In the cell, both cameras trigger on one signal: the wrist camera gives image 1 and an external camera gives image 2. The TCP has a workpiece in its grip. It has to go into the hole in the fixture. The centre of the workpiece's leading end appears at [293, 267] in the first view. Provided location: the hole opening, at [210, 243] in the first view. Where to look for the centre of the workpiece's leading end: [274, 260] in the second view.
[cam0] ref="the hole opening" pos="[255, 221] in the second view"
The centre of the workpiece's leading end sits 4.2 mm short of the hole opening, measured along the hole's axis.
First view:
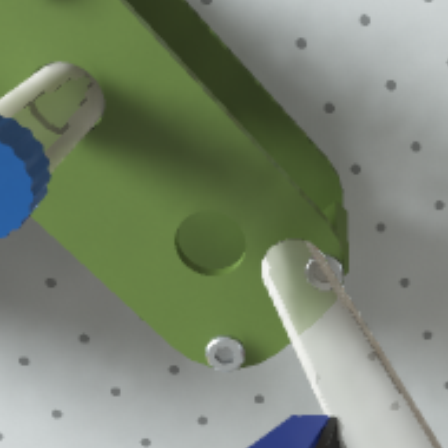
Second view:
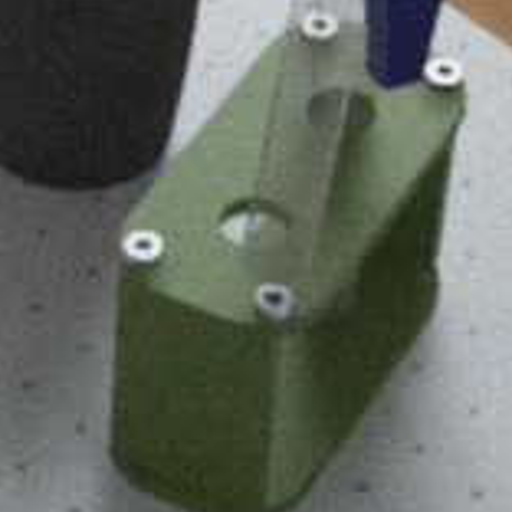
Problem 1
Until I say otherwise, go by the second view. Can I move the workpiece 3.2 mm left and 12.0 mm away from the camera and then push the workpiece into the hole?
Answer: No. Tilt the workpiece's rear end 4° left and 11° away from the camera, pivoting on its tip. Then make that move, and slide it straight in.
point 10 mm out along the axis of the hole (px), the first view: [203, 264]
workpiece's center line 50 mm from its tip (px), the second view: [323, 40]
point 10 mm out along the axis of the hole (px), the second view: [260, 170]
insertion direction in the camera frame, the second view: [0.02, 0.70, 0.71]
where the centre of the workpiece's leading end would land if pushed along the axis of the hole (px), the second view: [272, 282]
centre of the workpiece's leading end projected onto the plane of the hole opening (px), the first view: [294, 259]

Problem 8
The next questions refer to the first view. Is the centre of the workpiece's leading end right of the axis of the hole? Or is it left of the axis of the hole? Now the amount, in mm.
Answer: right, 12.4 mm

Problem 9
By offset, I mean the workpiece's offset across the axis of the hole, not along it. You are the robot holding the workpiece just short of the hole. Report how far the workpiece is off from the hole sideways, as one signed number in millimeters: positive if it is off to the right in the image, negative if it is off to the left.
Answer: +12.4 mm
